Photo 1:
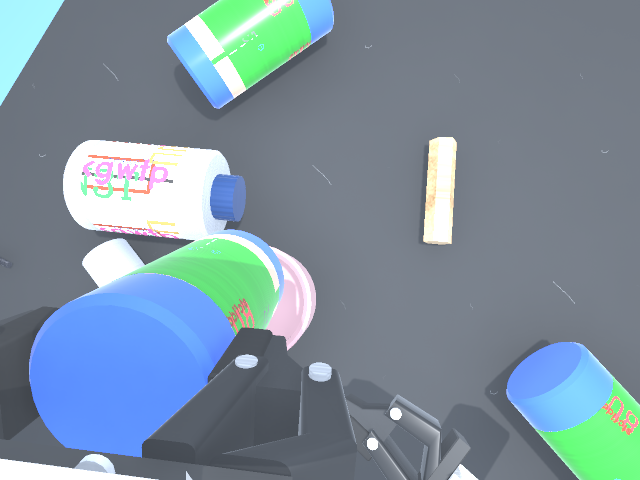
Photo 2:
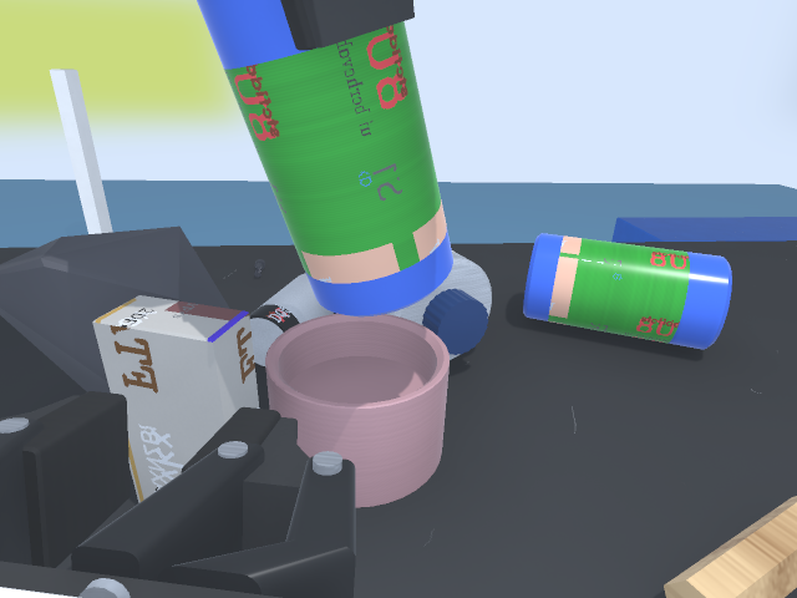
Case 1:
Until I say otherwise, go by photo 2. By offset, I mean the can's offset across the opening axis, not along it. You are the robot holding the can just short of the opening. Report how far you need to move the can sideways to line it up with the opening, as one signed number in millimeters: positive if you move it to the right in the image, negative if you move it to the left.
-8 mm

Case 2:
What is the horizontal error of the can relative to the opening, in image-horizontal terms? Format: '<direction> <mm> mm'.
right 8 mm

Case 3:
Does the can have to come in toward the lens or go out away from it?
in

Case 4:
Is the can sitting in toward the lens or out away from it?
out

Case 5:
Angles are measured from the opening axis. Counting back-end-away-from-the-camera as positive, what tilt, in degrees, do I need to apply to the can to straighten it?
8 degrees

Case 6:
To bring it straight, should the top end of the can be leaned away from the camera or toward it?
Lean it 8 degrees away from the camera.

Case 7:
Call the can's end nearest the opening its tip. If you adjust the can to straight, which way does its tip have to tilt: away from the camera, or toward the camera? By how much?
Toward the camera, 8 degrees

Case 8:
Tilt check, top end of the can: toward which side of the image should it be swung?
Right

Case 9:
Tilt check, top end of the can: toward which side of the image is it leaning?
Left

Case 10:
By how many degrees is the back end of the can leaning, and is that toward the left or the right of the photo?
16°, toward the left.
